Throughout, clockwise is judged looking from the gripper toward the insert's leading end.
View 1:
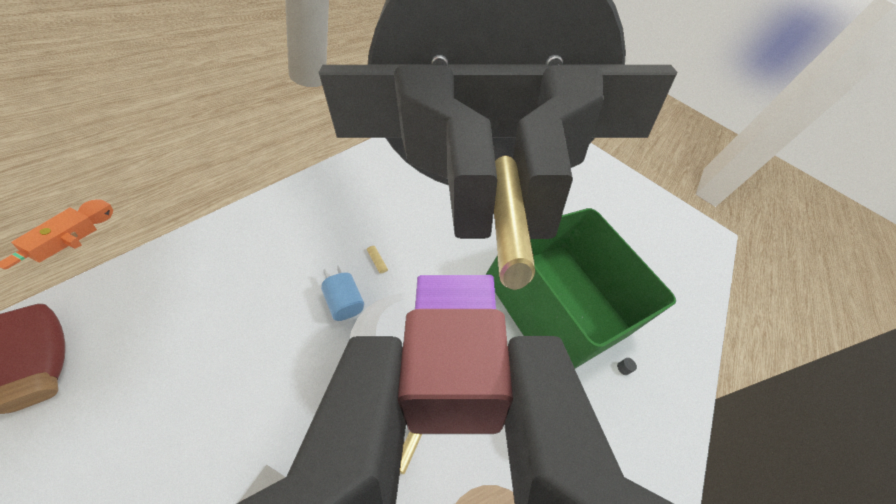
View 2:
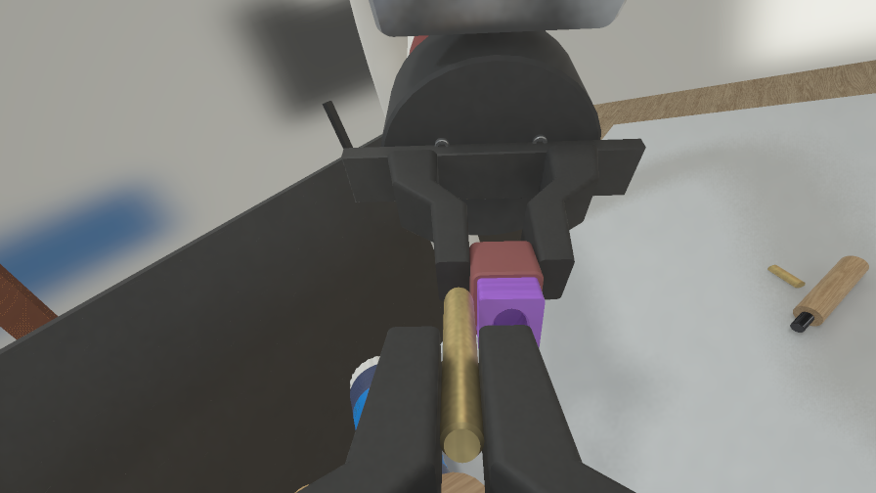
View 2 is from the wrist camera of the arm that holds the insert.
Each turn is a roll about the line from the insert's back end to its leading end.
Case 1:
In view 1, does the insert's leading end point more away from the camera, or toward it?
Toward

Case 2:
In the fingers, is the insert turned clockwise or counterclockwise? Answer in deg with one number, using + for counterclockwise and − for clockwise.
0
